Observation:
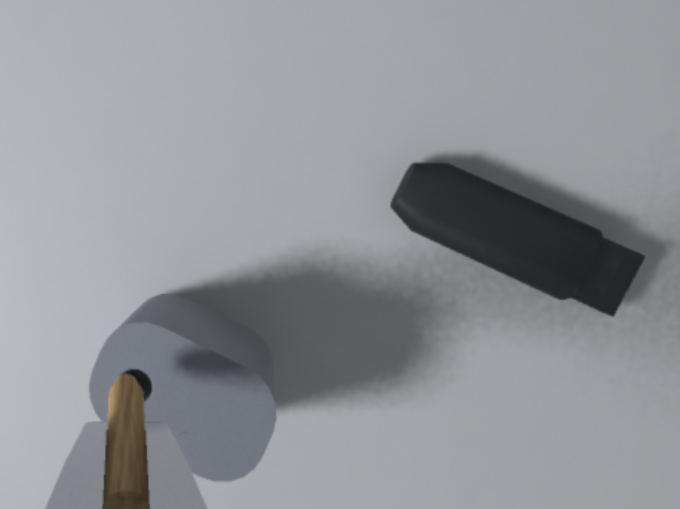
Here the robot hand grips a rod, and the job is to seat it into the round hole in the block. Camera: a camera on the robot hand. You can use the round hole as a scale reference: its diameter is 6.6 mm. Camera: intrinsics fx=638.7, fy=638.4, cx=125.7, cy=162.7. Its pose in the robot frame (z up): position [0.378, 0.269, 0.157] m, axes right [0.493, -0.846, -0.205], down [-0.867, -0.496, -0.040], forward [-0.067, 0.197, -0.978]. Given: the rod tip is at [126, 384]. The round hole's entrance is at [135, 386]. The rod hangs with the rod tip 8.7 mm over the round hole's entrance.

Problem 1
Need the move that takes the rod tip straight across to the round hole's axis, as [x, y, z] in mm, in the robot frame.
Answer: [-2.7, -1.5, 0.0]

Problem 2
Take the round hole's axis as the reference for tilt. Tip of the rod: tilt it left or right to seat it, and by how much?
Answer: Right by 11.5°

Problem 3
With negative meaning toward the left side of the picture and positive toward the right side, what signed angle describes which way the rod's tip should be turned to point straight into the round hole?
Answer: +11.5°

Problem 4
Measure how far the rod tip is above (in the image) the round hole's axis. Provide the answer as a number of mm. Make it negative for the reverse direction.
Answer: 3.1

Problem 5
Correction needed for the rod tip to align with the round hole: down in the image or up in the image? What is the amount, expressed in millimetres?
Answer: Down, 3.1 mm

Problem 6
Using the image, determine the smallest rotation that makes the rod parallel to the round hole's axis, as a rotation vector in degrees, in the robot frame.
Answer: [-17, 6, 0]

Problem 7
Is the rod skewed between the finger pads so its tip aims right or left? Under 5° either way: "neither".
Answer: neither

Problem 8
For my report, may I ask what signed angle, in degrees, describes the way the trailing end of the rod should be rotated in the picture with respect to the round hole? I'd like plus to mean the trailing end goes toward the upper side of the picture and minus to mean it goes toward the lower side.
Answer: +13.8°

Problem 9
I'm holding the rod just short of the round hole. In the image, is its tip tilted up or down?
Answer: Up

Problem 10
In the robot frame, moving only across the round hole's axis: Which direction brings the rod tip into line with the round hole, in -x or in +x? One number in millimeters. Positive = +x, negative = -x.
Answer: -2.7

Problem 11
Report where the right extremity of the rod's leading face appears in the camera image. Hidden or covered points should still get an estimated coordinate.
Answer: [136, 383]

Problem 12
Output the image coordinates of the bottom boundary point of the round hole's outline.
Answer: [135, 404]

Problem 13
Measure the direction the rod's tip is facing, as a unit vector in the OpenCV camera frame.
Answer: [0.00, -0.20, 0.98]

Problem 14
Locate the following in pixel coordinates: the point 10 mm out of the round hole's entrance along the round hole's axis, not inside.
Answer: [124, 403]

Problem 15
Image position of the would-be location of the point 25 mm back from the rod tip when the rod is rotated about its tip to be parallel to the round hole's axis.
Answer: [89, 436]

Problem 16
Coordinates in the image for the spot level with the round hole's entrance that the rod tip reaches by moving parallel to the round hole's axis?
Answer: [135, 370]
